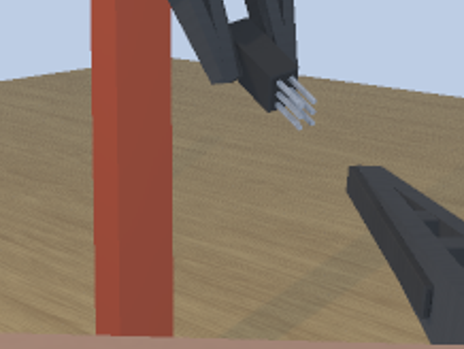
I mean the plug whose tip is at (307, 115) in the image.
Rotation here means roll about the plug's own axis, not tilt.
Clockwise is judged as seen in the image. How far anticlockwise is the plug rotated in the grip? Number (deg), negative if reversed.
16
